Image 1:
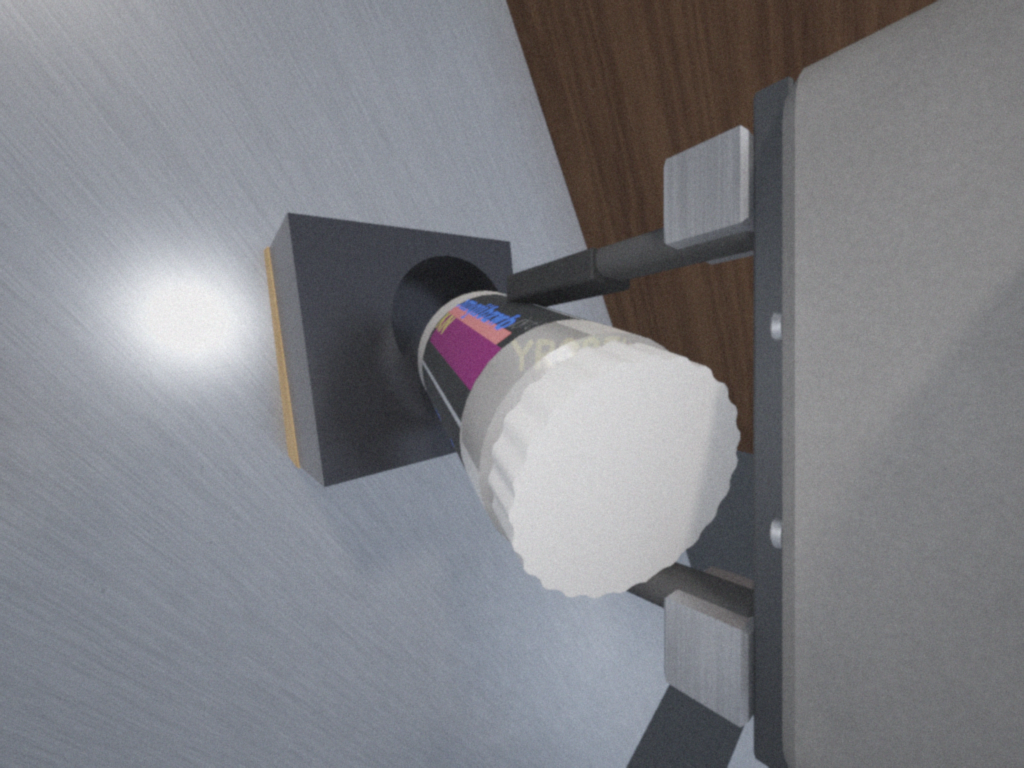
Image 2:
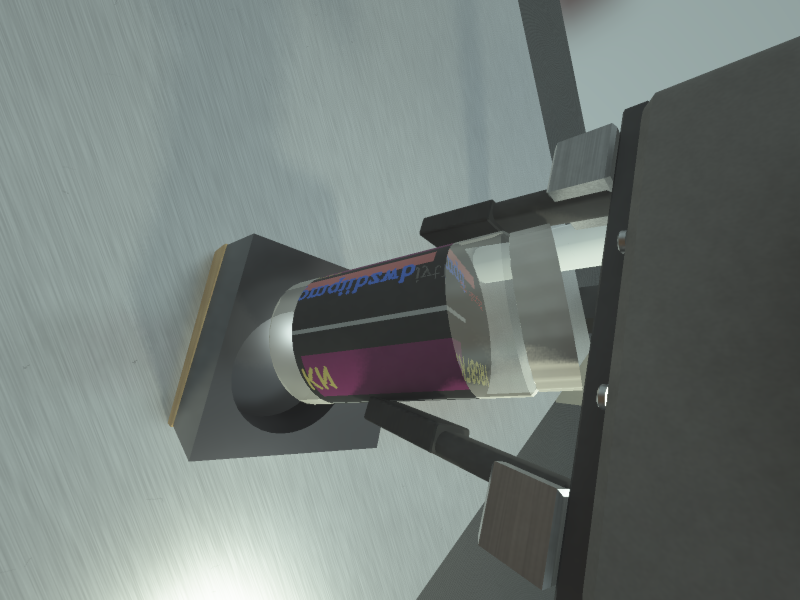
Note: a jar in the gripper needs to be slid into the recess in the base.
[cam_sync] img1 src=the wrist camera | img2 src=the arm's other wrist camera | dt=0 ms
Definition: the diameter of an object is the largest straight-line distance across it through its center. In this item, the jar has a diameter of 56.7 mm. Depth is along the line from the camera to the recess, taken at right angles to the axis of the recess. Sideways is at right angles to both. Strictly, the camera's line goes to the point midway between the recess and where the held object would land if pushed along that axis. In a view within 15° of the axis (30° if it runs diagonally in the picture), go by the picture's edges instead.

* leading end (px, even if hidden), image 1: [483, 356]
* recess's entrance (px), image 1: [455, 322]
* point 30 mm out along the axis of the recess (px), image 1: [493, 313]
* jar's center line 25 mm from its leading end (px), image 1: [501, 372]
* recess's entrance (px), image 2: [297, 371]
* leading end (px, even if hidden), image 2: [315, 341]
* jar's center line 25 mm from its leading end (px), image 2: [358, 334]
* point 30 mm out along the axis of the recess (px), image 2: [326, 383]
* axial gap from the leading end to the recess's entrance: 15.7 mm
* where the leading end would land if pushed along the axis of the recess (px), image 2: [300, 337]
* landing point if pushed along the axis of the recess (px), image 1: [464, 358]
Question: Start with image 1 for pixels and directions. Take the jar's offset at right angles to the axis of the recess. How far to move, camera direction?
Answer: 1.1 mm toward the camera.
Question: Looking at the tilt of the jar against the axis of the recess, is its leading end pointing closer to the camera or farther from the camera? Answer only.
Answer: farther
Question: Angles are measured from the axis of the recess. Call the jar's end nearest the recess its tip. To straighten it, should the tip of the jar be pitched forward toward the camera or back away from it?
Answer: The tip should be pitched forward toward the camera.
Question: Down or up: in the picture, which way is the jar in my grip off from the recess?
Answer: down
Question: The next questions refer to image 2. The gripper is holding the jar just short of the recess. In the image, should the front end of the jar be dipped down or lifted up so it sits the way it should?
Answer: up
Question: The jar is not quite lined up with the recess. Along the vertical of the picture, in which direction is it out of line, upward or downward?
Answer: Upward
